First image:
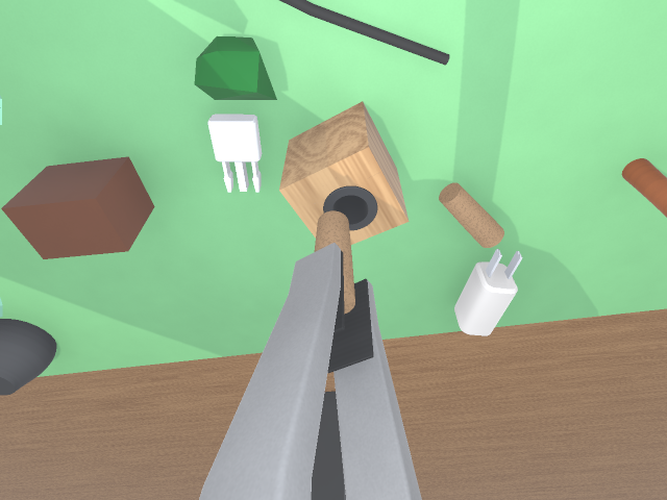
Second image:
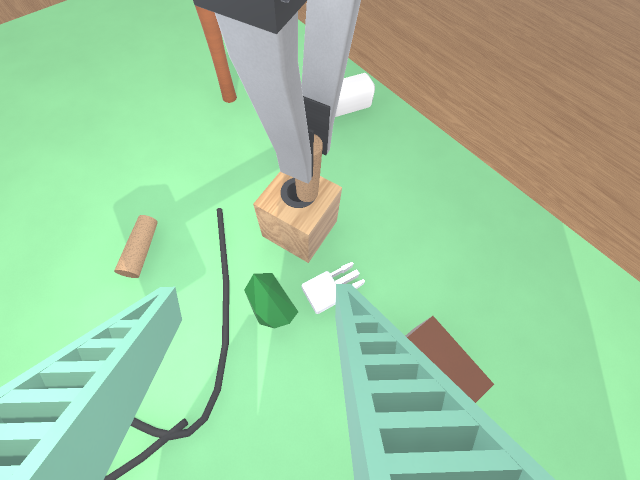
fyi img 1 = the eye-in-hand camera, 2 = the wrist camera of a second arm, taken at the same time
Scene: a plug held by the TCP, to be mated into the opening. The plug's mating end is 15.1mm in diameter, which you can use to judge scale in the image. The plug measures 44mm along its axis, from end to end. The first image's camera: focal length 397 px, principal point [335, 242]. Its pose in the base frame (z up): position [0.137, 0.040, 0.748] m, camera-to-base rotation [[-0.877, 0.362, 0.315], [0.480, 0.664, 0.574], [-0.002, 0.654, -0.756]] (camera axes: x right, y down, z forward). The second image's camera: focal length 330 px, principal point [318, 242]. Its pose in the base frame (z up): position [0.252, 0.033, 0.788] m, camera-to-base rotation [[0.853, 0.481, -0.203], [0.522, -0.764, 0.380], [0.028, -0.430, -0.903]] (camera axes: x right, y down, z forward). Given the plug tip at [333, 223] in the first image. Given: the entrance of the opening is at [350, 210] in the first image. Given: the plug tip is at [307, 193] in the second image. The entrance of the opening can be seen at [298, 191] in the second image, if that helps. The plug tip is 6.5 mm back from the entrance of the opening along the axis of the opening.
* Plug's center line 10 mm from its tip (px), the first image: [333, 238]
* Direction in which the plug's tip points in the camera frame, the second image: [-0.03, 0.43, 0.90]
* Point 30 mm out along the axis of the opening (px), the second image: [297, 162]
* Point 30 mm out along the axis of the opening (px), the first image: [352, 256]
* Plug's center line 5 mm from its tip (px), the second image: [307, 188]
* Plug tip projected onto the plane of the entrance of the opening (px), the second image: [307, 198]
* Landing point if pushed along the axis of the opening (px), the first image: [333, 214]
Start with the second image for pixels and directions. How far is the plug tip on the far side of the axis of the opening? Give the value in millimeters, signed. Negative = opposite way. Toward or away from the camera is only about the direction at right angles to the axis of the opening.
-5.6
